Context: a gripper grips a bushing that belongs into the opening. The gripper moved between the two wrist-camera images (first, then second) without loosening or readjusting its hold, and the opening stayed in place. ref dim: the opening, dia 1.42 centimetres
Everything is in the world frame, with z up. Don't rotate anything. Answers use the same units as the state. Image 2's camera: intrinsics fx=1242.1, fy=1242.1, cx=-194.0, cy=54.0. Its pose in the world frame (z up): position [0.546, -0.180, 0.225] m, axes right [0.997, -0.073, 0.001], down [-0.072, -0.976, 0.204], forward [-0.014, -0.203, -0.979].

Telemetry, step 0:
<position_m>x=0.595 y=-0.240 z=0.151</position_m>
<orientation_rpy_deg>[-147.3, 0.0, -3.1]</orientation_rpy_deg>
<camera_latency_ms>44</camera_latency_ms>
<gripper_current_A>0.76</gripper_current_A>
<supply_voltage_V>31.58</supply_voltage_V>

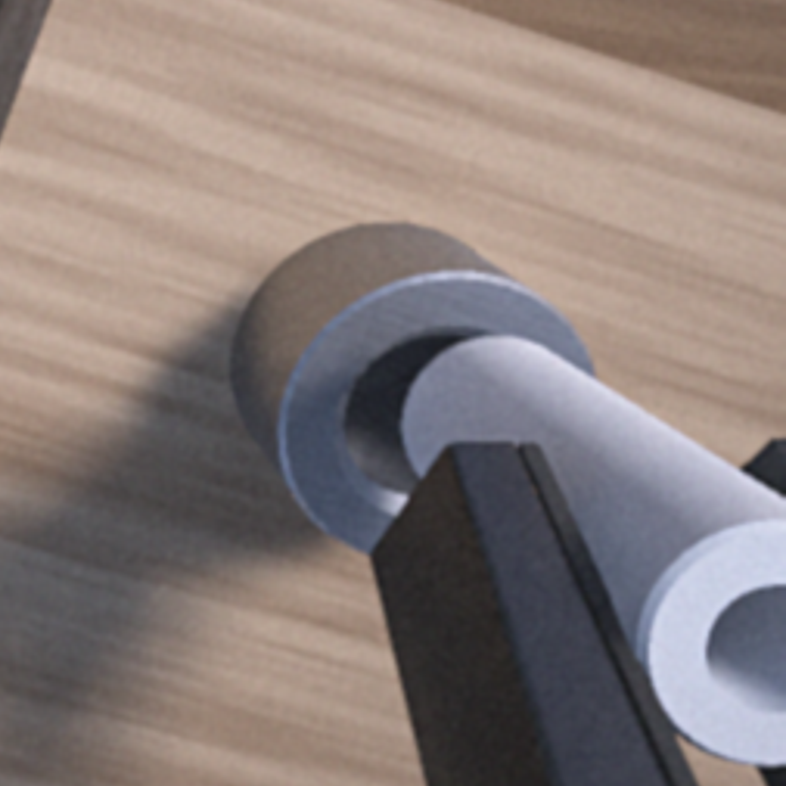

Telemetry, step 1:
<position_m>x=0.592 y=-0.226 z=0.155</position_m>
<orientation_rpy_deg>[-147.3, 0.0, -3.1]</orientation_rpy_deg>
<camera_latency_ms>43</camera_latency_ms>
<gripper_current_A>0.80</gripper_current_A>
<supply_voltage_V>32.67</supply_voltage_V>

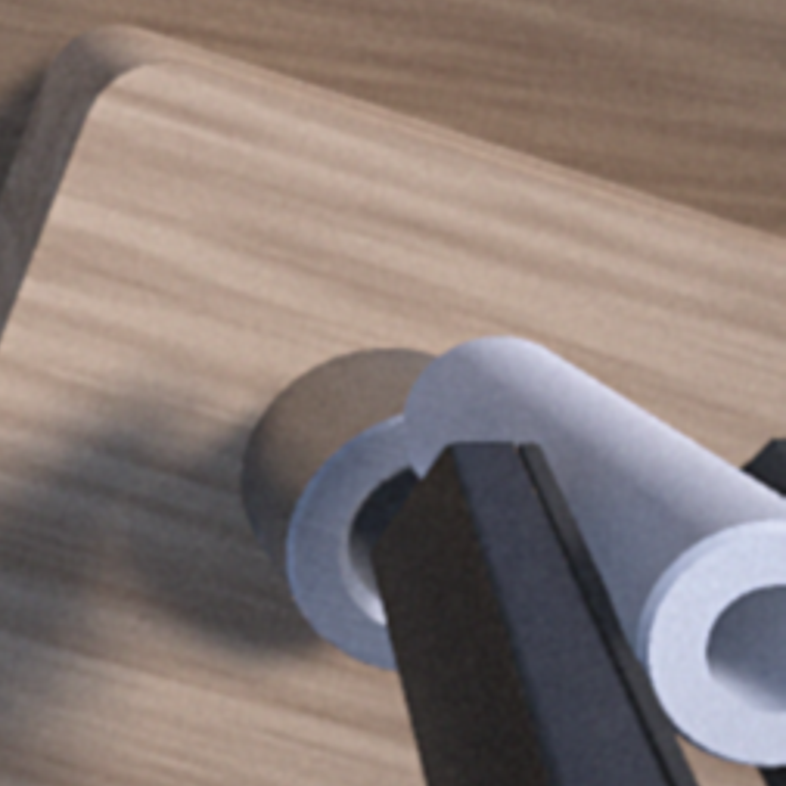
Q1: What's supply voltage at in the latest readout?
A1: 32.67 V
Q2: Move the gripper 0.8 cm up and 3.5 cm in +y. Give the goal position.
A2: x=0.592 y=-0.191 z=0.163
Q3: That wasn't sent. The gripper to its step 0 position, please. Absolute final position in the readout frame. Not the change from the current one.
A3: x=0.595 y=-0.240 z=0.151
